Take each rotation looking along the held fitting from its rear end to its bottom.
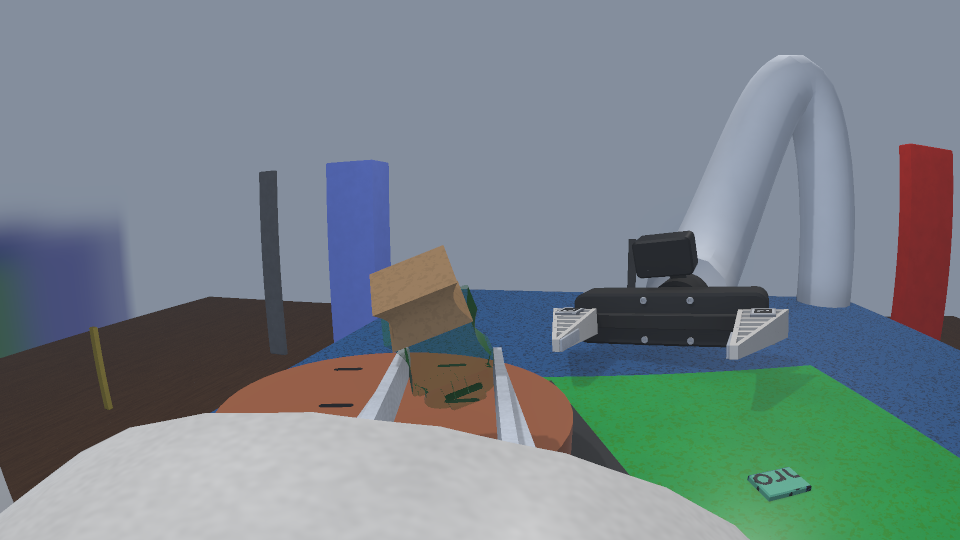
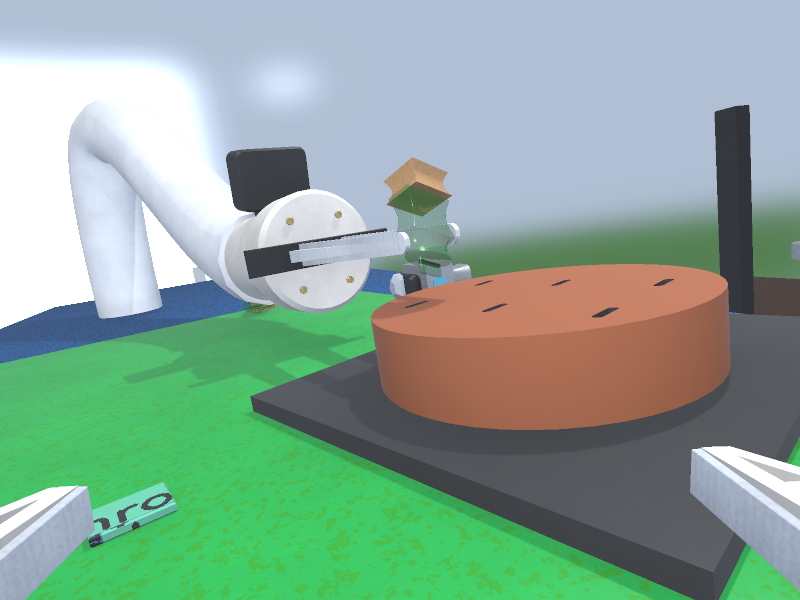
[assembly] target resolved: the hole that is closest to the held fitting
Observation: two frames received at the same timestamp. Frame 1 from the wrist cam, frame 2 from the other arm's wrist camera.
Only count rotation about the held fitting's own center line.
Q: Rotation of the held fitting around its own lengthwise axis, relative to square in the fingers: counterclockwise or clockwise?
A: Counterclockwise
